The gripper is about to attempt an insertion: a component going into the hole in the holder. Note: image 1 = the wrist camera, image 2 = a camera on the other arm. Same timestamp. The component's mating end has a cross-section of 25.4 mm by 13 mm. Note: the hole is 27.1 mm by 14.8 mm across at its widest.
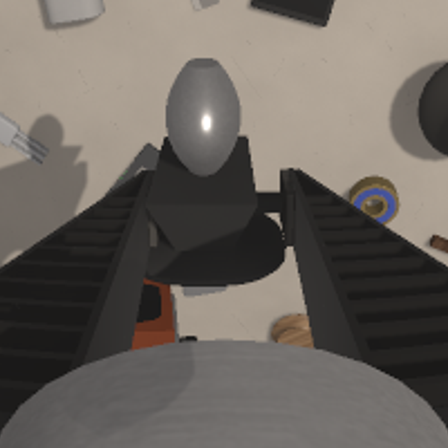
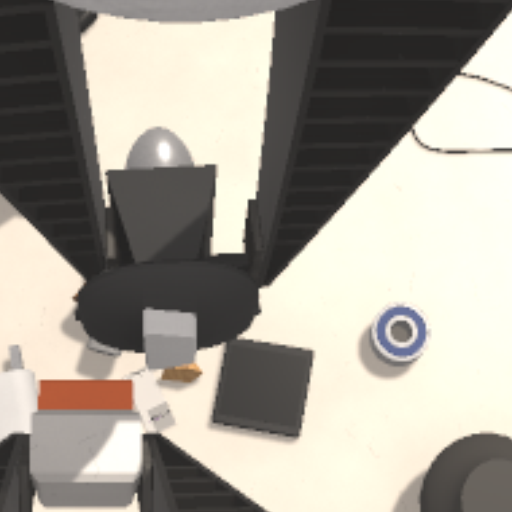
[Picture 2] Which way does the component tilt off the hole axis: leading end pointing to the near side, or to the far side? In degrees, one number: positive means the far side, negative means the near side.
-1
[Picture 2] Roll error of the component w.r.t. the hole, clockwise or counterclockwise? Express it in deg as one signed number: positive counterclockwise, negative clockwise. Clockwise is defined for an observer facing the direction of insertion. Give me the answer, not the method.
-6
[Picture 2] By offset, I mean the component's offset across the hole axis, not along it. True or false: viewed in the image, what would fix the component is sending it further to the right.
False
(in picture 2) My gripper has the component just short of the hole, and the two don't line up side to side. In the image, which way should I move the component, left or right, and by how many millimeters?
Left, 22 mm
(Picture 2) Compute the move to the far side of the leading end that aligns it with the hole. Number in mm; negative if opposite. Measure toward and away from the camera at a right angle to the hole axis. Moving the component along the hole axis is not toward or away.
4
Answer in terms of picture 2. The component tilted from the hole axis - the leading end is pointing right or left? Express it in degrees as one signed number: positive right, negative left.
0
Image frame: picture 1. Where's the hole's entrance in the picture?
[137, 302]
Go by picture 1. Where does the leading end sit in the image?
[206, 276]
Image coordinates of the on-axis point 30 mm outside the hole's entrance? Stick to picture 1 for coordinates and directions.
[132, 216]
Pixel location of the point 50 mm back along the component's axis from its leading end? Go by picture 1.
[203, 116]
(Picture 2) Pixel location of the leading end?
[170, 352]
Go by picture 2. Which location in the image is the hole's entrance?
[85, 402]
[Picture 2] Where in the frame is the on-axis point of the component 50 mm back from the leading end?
[160, 187]
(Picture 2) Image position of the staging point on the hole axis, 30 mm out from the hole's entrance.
[85, 294]
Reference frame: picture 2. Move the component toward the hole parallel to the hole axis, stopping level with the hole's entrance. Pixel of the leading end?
[172, 395]
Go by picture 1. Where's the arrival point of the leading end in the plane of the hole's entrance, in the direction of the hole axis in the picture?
[206, 307]
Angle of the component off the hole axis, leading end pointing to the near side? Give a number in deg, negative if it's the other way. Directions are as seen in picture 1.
1
